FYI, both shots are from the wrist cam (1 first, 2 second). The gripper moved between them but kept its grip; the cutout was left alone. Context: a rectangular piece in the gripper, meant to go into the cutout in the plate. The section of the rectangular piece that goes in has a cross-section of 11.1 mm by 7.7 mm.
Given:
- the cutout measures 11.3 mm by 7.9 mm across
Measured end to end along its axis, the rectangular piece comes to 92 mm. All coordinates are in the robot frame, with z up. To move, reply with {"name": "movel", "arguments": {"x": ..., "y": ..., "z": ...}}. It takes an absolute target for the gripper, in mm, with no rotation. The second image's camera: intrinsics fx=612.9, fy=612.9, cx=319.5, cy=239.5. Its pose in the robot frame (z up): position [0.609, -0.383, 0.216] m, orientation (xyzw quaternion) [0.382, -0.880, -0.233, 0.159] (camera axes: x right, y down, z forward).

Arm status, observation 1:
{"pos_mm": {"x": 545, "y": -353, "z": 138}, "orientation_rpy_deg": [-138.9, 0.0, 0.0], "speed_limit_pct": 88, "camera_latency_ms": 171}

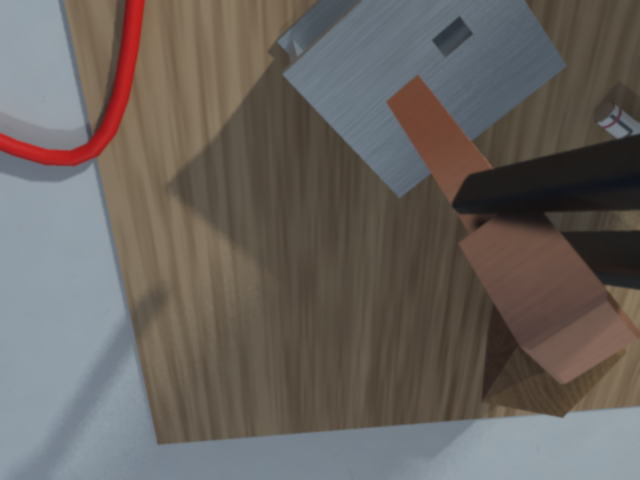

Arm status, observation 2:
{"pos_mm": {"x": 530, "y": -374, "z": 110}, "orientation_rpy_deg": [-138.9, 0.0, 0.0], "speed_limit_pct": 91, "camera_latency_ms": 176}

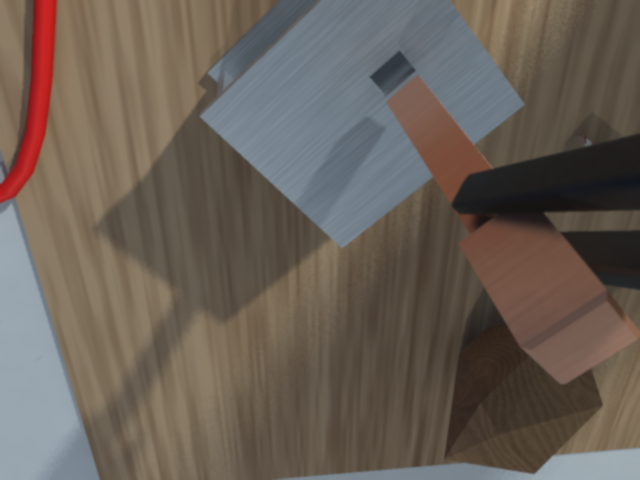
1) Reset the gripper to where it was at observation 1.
{"name": "movel", "arguments": {"x": 545, "y": -353, "z": 138}}
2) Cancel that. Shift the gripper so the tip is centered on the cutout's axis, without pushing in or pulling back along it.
{"name": "movel", "arguments": {"x": 534, "y": -374, "z": 110}}
